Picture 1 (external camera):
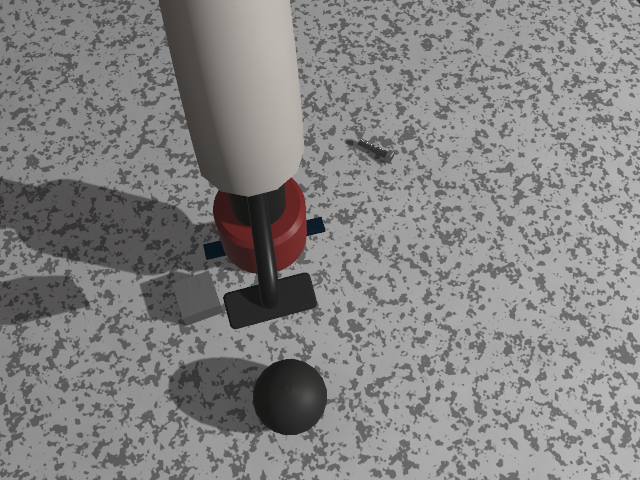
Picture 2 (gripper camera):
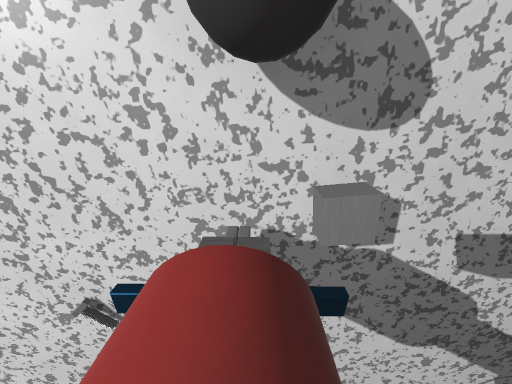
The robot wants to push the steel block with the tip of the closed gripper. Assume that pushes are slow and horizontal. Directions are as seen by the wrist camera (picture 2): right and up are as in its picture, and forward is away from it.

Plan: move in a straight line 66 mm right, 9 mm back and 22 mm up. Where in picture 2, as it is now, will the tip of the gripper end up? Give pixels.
[340, 209]

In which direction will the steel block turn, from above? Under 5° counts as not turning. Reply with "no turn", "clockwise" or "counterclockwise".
clockwise

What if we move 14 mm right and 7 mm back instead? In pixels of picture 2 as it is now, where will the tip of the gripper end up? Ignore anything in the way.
[259, 242]

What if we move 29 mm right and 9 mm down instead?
[281, 252]

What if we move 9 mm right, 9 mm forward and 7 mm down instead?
[252, 246]

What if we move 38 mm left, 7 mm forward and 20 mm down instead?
[188, 265]

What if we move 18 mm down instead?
[239, 265]
